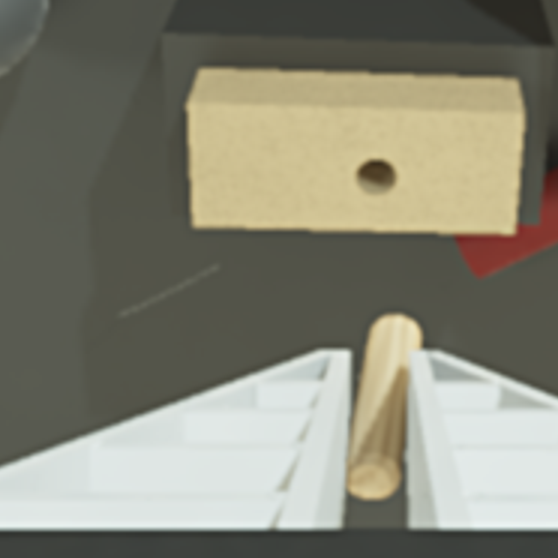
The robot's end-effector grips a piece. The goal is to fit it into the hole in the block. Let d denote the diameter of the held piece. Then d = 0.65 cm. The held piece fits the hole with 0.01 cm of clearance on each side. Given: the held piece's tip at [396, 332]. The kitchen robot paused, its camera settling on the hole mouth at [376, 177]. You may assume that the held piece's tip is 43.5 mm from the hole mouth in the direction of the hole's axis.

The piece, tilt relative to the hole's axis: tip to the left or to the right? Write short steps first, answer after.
Tip at [396, 332]
20 mm back along its center line: [379, 429]
If it were straight, that would be at [396, 429]
The difference has a component of 17.1 px to the left
At about 8.61 px/mm, that's 17.1 / 8.61 = 2.0 mm
Its back end leans asin(2.0 / 20) = 6° that way, so its tip points to the right
Answer: Right
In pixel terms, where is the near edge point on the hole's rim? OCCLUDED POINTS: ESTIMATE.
[376, 158]
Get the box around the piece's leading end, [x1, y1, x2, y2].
[379, 318, 414, 347]
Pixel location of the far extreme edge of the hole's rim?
[376, 195]
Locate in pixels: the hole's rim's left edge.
[355, 176]
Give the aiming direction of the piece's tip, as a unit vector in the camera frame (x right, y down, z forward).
[0.04, -0.45, 0.89]
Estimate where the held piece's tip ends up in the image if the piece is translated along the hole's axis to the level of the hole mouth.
[396, 179]
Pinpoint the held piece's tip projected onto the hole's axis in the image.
[371, 330]
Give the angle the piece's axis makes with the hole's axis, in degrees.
6
